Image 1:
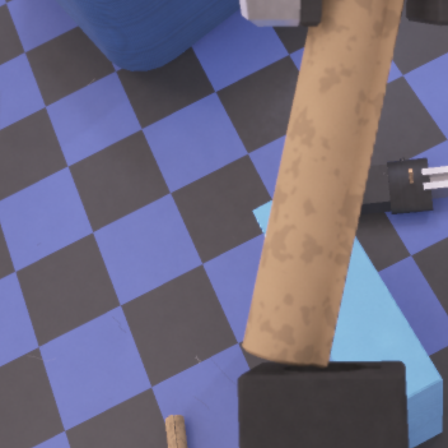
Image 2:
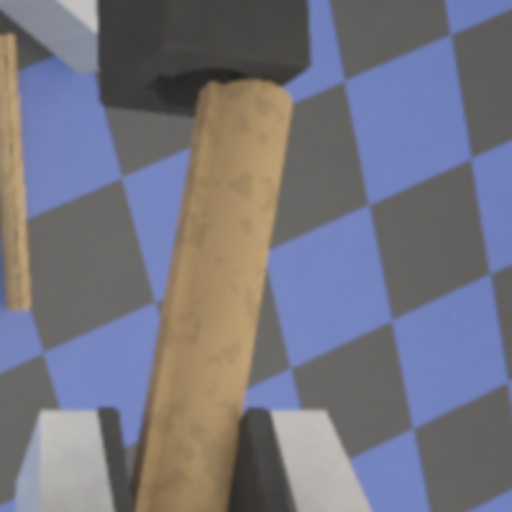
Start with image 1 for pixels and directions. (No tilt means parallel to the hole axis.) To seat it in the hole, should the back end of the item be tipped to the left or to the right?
left
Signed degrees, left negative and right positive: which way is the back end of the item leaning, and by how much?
+14°
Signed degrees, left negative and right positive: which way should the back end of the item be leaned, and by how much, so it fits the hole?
-14°
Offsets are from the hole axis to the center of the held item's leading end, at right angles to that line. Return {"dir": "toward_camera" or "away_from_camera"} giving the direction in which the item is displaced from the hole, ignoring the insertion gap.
{"dir": "toward_camera"}
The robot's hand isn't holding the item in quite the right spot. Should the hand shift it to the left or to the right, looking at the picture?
It should shift it to the right.
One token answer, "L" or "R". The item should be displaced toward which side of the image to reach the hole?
R
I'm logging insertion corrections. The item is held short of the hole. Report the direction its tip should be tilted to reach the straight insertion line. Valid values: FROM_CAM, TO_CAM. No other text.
TO_CAM
